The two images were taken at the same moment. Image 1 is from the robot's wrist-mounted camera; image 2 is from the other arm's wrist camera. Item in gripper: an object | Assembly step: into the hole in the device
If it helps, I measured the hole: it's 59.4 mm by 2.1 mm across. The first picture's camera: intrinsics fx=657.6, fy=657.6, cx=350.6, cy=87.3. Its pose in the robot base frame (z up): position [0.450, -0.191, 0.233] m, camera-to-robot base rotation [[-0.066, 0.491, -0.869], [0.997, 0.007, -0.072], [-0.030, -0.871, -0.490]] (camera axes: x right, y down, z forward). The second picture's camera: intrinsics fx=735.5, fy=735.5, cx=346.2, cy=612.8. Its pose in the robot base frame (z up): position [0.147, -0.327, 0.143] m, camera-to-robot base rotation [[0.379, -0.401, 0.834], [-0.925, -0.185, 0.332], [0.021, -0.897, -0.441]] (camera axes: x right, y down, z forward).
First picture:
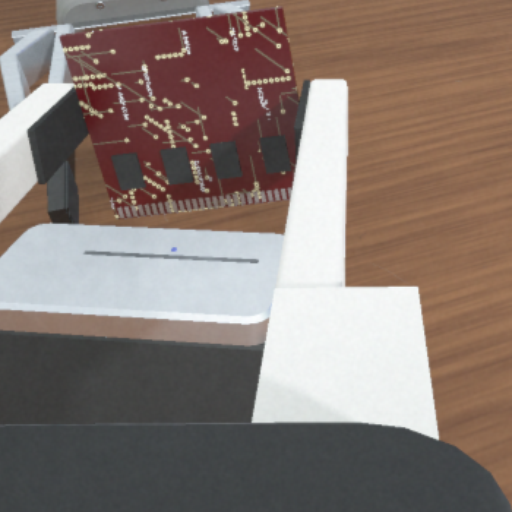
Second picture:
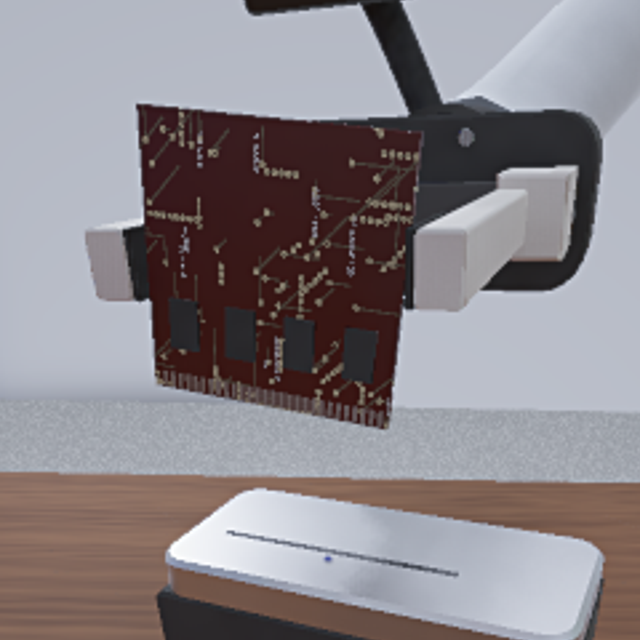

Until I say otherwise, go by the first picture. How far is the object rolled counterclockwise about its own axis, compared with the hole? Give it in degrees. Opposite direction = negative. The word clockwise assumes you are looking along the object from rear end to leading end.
+6

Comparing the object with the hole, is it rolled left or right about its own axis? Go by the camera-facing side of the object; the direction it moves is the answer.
Right

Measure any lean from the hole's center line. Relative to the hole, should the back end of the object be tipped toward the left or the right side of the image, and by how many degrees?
Toward the right side, 7 degrees

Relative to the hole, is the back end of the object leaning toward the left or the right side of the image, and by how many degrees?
Toward the left side, 7 degrees

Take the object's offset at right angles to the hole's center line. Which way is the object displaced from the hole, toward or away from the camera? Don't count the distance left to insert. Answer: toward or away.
toward
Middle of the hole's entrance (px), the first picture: (170, 256)
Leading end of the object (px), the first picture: (215, 207)
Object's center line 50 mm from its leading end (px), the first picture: (176, 45)
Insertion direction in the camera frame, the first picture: [0.02, 0.93, 0.37]
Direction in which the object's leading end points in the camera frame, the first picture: [0.13, 0.92, 0.37]
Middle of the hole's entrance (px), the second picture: (335, 552)
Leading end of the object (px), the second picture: (268, 405)
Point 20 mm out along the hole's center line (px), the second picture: (331, 471)
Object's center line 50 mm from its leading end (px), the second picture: (273, 157)
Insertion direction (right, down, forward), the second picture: [0.03, 0.83, 0.55]
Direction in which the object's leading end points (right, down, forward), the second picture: [-0.08, 0.82, 0.57]
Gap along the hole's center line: 28.1 mm
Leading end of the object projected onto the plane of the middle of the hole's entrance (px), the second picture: (278, 514)
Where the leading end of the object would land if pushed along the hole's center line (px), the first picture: (224, 286)
